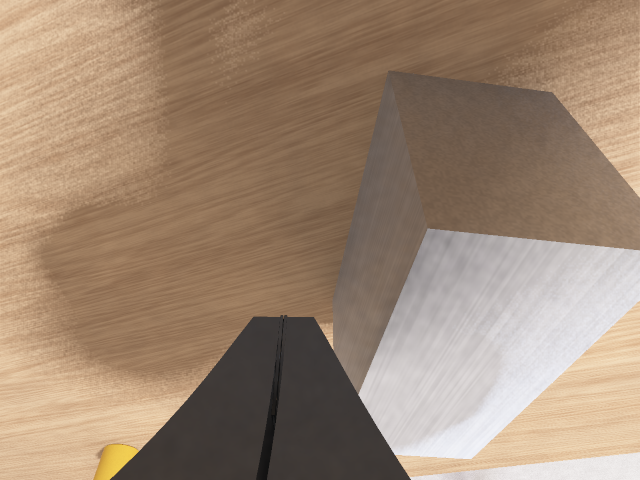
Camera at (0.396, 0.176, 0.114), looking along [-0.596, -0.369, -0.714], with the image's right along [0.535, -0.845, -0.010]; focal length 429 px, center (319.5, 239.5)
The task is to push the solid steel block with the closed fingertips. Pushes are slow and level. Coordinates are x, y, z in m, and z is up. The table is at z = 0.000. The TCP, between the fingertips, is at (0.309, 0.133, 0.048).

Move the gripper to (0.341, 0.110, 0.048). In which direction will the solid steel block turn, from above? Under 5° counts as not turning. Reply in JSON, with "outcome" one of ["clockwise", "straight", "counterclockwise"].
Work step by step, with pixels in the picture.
The push goes from (284, 324) to (430, 292).
In the picture, it goes mostly right.
The center of mass is at (434, 286). Projected to the push's height, it's at (445, 336).
The push's line passes above the center of mass.
Pushing right, above the center of mass, turns it clockwise.
Answer: {"outcome": "clockwise"}
